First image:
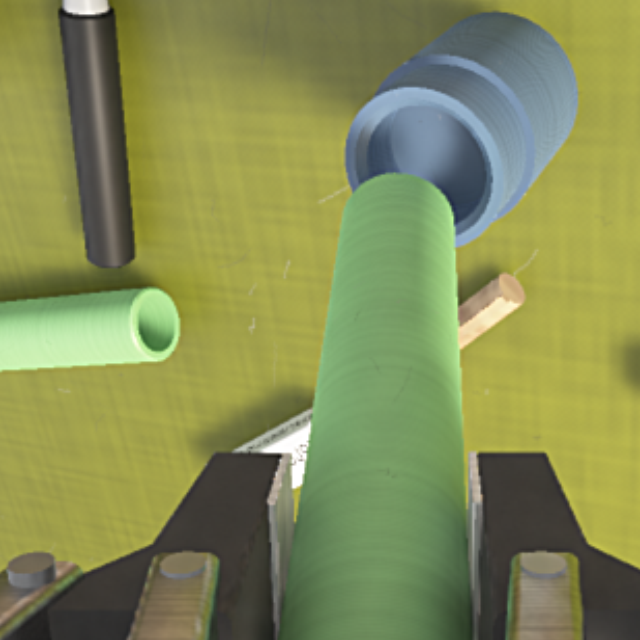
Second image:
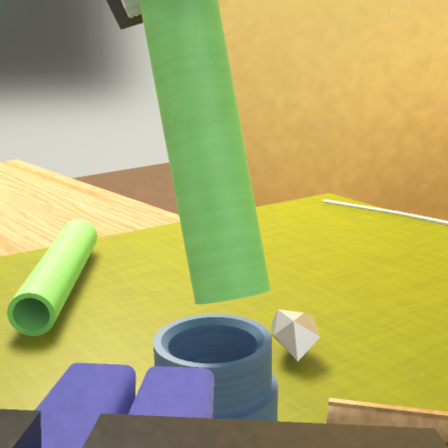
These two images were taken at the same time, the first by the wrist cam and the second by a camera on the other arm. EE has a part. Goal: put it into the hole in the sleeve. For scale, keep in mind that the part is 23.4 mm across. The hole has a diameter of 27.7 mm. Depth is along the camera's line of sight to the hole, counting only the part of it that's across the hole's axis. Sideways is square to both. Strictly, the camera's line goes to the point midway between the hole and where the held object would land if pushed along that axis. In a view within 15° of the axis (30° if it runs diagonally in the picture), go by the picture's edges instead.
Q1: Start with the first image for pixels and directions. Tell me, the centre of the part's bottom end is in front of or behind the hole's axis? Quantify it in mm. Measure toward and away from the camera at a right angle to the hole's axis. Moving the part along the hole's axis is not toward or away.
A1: 5.7 mm behind
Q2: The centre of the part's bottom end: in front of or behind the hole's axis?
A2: behind
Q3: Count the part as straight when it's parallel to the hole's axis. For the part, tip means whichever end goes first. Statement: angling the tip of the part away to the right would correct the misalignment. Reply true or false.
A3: true
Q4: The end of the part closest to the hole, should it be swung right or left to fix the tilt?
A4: It should be swung right.
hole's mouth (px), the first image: (422,171)
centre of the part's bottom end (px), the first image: (397,225)
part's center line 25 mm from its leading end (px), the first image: (394,284)
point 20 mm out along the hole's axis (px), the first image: (385,208)
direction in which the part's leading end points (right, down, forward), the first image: [0.00, -0.56, 0.83]
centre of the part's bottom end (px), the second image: (233,297)
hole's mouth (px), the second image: (212,338)
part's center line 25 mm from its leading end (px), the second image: (218,216)
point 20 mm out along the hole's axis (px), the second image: (211,278)
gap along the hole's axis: 12.5 mm
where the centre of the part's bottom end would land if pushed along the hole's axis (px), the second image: (233,334)
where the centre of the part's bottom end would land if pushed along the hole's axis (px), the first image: (419,201)
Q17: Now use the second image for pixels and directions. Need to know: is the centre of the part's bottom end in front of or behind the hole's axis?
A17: behind
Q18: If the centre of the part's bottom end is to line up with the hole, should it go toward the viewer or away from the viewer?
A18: toward
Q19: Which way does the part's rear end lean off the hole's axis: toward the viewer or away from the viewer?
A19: away
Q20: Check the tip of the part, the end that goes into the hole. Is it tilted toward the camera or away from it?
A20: Toward the camera
